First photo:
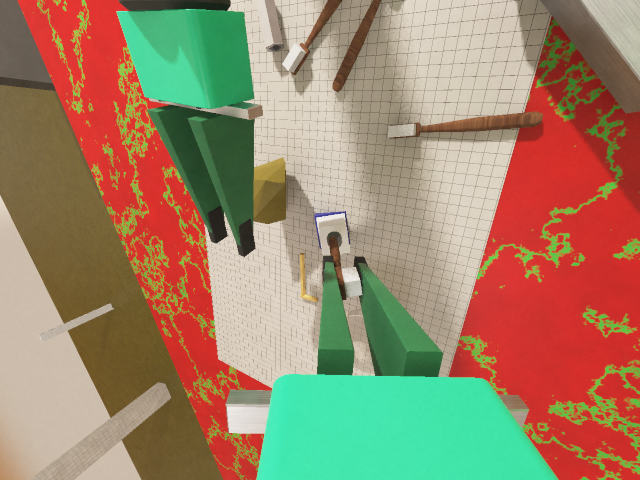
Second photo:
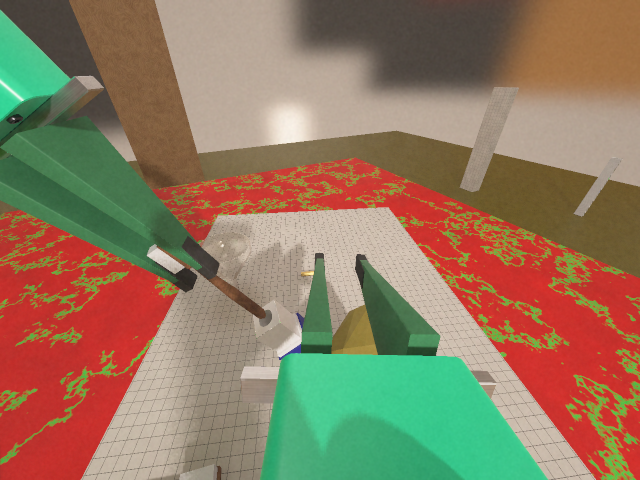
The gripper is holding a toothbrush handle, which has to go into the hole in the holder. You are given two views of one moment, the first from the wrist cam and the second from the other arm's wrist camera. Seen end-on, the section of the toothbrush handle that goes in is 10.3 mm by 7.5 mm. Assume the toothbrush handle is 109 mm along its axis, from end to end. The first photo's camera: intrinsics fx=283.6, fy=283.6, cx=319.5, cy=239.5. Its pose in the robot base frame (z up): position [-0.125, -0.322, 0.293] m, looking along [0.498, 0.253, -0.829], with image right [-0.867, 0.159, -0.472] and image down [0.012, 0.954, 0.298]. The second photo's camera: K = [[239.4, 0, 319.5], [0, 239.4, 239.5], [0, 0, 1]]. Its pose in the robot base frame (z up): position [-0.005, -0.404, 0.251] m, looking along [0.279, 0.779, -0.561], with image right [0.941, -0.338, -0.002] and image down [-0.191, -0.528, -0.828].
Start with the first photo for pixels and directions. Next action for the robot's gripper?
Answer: It's lined up and straight, so guide it straight in.
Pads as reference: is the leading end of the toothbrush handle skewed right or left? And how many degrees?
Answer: Right, 1 degree
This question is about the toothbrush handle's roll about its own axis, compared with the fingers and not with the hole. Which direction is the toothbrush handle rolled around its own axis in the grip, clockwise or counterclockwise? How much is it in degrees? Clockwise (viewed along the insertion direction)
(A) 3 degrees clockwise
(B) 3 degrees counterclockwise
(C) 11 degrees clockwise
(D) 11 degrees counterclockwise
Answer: D
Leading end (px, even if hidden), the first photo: (332, 240)
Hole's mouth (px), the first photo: (334, 240)
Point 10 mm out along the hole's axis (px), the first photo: (335, 242)
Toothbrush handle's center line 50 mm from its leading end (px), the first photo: (335, 257)
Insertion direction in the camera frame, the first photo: [0.00, -0.26, 0.97]
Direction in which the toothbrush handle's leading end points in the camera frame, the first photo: [0.00, -0.26, 0.97]
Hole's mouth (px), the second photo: (265, 318)
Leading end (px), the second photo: (263, 315)
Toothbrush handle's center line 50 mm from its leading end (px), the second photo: (225, 287)
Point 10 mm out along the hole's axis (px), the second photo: (258, 313)
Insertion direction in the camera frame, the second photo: [0.45, 0.63, 0.63]
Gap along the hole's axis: 5.2 mm
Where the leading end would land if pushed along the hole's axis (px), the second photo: (267, 318)
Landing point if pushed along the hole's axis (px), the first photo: (332, 239)
